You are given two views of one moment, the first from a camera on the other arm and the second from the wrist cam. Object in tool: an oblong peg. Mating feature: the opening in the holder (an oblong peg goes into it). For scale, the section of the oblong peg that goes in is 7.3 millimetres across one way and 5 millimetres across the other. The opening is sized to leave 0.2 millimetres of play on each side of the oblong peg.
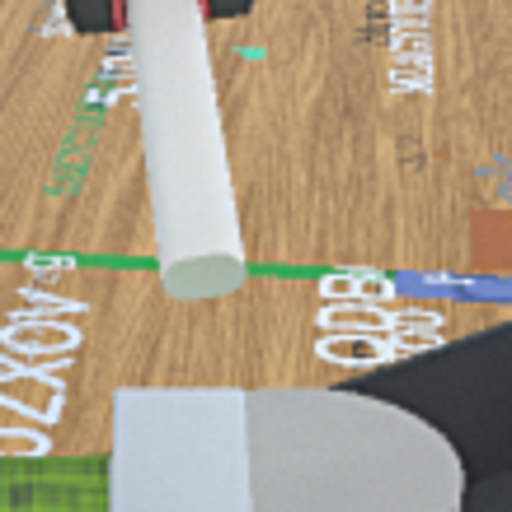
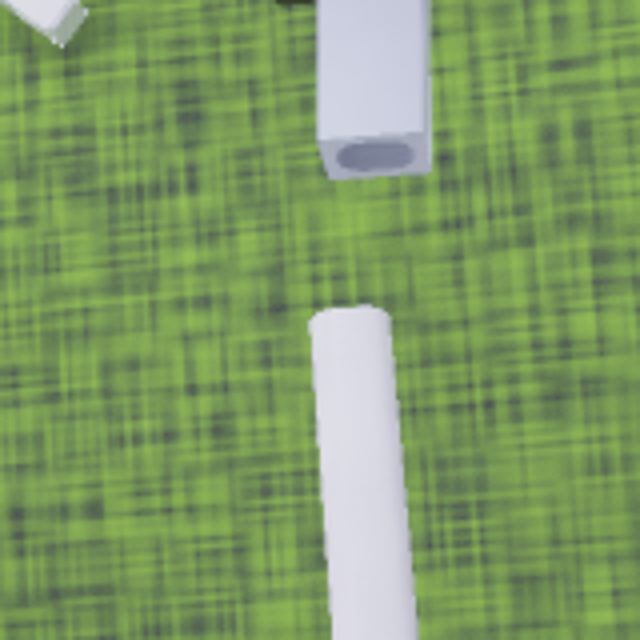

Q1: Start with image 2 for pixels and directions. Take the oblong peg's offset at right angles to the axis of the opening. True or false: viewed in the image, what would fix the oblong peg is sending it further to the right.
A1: True
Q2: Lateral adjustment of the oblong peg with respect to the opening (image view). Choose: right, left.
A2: Right
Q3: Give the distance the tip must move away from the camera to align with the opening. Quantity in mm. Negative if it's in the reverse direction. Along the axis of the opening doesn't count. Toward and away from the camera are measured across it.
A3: 1.0
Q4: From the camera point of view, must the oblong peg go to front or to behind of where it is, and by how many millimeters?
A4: To behind, 1.0 mm
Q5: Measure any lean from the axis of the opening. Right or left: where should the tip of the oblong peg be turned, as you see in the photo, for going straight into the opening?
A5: right
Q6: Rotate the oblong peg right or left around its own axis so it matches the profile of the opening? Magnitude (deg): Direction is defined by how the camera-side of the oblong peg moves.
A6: left, 8.4°
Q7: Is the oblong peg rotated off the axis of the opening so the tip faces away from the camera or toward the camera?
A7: away
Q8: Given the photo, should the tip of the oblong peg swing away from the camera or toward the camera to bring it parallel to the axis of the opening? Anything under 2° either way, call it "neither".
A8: toward
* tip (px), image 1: [203, 277]
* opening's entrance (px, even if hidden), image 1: [178, 425]
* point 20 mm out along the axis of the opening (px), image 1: [176, 272]
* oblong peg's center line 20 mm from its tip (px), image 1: [181, 133]
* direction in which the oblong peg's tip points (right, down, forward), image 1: [0.08, 0.70, -0.71]
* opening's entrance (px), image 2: [375, 156]
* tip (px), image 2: [349, 320]
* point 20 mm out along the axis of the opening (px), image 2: [377, 349]
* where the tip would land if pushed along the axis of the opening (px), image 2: [349, 151]
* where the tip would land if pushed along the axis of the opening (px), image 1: [208, 412]
